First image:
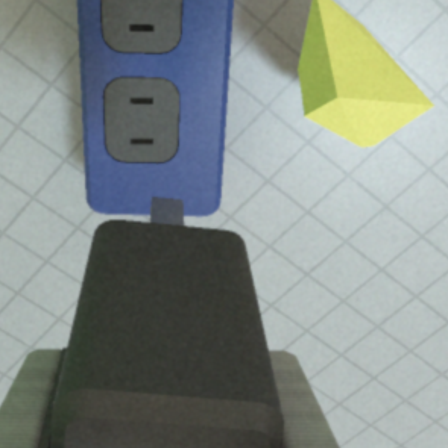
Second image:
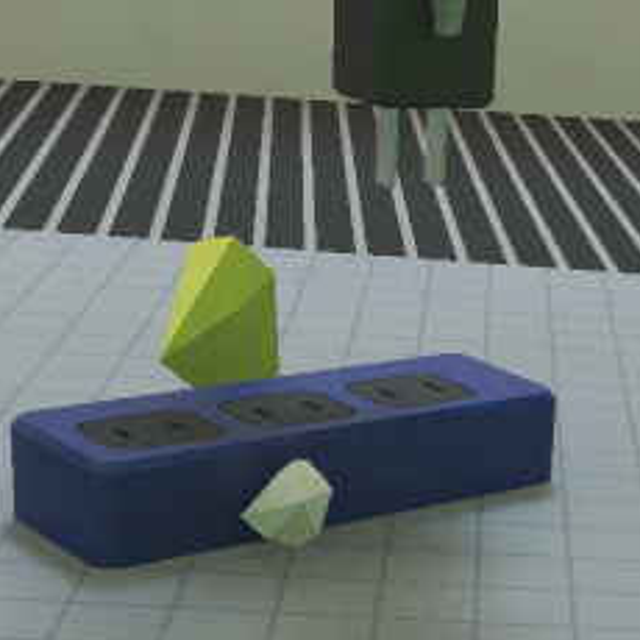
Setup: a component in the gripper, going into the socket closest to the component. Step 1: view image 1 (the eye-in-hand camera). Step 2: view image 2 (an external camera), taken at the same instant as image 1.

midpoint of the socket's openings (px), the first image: (141, 121)
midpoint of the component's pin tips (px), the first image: (163, 226)
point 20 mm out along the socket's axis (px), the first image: (135, 153)
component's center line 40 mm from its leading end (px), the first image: (159, 411)
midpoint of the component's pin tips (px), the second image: (410, 185)
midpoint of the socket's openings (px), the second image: (411, 390)
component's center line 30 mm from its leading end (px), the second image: (414, 49)
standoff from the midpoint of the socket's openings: 46 mm
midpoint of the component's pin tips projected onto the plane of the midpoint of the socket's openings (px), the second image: (403, 379)
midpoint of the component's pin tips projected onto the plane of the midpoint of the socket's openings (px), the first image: (168, 133)

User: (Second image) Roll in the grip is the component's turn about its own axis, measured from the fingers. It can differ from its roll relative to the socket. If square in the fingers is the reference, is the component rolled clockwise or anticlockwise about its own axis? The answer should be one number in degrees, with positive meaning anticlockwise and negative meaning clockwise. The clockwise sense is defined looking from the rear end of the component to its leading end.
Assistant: -6

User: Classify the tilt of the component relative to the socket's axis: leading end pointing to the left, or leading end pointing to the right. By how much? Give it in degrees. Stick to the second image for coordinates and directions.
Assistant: 0 degrees

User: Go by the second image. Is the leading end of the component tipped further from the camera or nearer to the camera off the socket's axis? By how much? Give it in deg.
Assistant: nearer, 1 degree

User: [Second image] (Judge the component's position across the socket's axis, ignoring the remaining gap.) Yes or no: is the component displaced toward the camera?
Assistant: No

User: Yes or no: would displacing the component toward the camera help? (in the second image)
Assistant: Yes

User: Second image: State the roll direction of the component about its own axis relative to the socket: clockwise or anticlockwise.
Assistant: clockwise

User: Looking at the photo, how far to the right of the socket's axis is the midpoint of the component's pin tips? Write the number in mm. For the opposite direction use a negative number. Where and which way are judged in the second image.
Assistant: -2
